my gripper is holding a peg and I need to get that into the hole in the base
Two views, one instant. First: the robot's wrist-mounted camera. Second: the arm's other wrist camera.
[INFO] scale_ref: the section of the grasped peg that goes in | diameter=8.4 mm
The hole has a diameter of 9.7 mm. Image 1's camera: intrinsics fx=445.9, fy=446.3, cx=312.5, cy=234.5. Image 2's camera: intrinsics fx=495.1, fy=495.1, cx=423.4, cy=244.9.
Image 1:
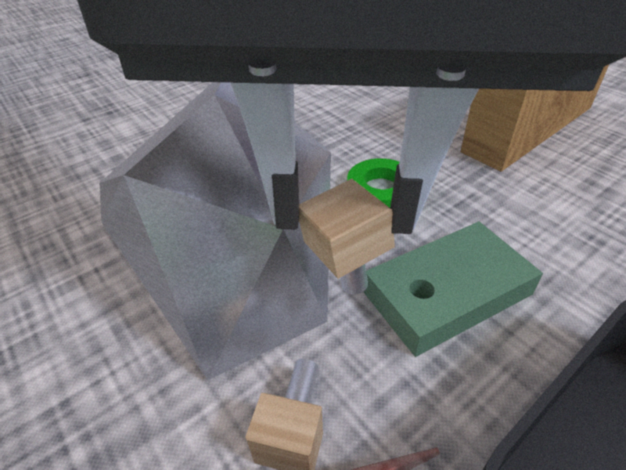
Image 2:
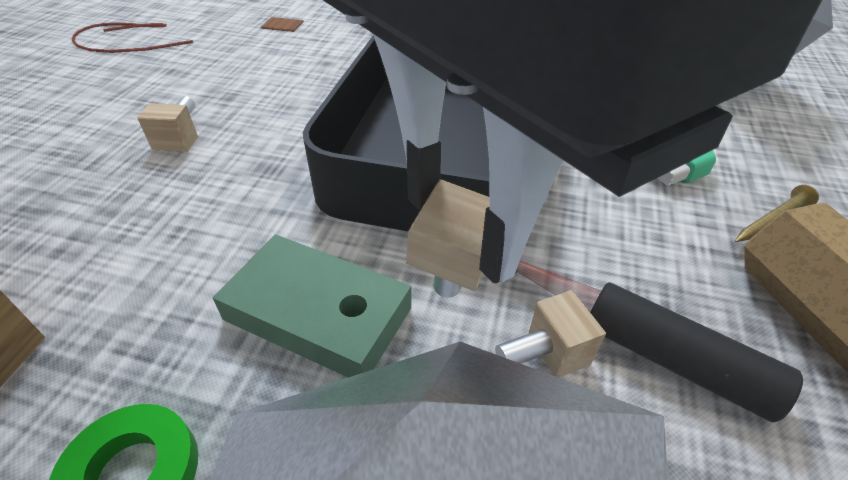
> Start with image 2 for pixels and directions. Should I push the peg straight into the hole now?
Not yet. Tilt the peg's back end 3° to the left and 8° further from the camera, pivoting on its lower end. Move the peg 30.5 mm to the left and 14.0 mm further from the camera. Then slide it straight in.
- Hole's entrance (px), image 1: (422,289)
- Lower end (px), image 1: (354,284)
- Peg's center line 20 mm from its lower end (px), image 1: (347,238)
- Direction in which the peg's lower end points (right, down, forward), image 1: [0.17, 0.74, 0.65]
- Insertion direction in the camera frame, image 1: [0.04, 0.72, 0.69]
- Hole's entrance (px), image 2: (353,305)
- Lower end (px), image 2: (447,285)
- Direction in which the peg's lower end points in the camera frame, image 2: [-0.07, 0.60, 0.80]
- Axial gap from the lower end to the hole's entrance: 25.5 mm
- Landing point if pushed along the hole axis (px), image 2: (443,334)
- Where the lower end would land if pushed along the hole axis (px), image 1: (352,330)

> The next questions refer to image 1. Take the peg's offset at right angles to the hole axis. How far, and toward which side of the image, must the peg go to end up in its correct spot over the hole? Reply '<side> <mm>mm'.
right 23.2mm
